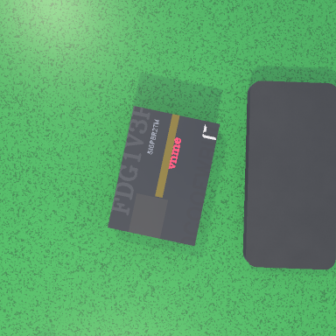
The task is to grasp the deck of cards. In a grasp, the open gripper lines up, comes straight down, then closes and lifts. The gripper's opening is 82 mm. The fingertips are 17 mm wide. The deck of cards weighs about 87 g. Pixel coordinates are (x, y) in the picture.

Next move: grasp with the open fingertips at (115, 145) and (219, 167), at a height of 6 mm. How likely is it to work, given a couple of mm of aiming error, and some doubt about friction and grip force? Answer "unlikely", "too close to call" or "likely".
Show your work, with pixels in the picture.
Way in: clear.
The fingers overlap it by 12 mm from their tips.
Width at the pads: 64 mm
Once gripped, the pads press on it head-on.
Weight: about 87 g
Center of mass: (163, 174), 14 mm horizontally from the middle of where it's gripped
The pads can hold that.
Answer: likely
